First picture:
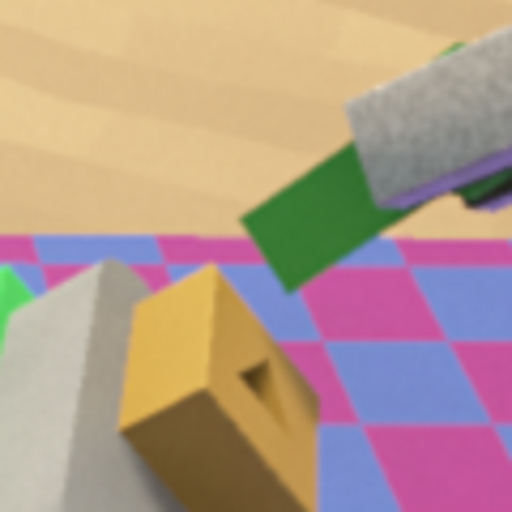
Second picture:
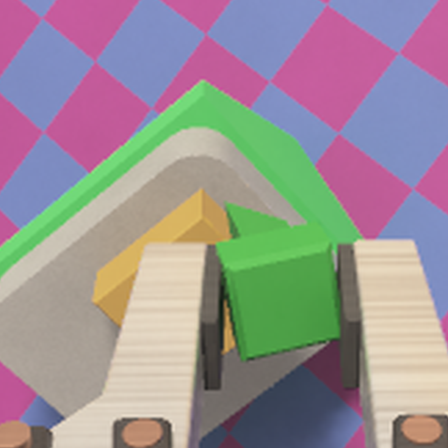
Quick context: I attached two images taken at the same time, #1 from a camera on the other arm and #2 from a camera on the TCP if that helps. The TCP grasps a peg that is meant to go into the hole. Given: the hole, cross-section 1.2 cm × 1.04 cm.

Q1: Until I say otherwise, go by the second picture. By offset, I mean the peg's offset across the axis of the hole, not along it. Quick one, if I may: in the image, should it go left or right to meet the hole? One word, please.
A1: left
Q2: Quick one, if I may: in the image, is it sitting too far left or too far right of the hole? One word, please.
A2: right
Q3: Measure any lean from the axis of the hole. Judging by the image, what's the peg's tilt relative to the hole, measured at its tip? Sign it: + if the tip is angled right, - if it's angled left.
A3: -6.7°
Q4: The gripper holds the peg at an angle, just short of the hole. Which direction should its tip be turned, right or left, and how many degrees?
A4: Right, 6.7 degrees
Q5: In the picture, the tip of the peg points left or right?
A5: left
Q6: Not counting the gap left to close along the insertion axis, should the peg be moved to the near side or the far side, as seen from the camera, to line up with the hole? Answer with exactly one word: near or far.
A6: far
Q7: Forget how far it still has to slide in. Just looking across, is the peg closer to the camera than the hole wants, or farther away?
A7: closer
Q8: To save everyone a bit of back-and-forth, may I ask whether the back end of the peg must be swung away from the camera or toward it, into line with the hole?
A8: Away
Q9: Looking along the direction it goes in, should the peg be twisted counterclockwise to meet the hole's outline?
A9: Yes.
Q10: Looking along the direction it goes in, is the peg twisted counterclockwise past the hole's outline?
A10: No.
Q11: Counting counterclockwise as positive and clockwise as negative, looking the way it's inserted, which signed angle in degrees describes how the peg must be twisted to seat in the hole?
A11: 31.6°
